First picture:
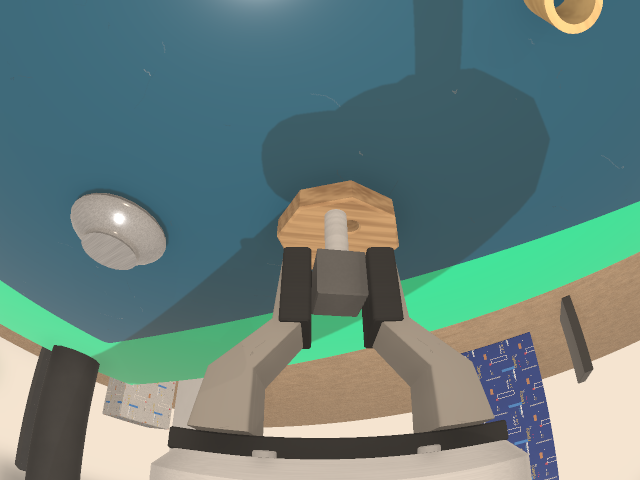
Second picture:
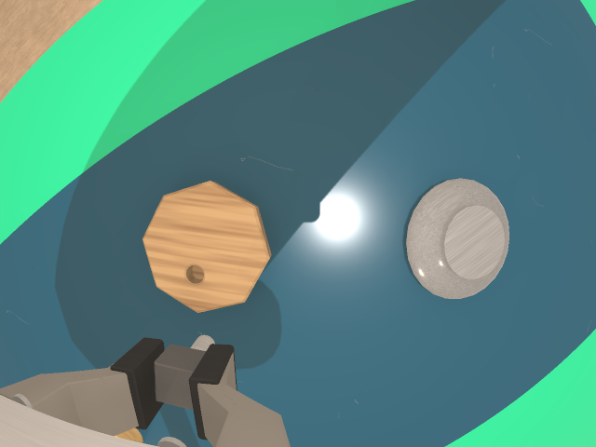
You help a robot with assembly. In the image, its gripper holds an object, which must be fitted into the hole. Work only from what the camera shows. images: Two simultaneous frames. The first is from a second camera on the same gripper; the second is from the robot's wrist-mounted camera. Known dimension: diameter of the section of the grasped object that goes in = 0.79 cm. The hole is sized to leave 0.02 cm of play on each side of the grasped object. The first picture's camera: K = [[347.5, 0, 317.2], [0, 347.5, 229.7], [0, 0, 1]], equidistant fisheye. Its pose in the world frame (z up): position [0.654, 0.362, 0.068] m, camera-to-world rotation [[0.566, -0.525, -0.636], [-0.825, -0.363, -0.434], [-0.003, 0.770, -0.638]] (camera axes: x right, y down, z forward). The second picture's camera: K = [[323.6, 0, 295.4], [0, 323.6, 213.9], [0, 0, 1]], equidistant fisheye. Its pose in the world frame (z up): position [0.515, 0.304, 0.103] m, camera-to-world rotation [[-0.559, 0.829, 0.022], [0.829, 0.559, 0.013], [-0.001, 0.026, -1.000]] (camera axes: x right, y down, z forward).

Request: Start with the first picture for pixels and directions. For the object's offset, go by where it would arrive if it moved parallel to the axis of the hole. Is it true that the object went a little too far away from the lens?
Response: No
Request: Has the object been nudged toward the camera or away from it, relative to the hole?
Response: Toward it
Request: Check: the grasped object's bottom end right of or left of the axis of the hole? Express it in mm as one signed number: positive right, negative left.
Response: -5.5
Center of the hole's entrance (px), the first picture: [349, 227]
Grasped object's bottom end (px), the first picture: [335, 216]
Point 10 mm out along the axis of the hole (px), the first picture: [351, 245]
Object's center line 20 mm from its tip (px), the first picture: [337, 262]
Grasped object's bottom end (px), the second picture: [205, 343]
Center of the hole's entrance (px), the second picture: [194, 274]
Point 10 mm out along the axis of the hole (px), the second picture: [187, 279]
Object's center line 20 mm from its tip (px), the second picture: [191, 366]
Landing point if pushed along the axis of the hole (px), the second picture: [215, 329]
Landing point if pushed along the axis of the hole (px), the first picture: [334, 185]
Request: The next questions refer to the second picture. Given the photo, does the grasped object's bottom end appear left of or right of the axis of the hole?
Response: Right
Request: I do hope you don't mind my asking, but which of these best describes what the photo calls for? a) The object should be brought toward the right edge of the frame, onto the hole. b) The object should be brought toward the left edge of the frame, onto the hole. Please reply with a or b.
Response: b
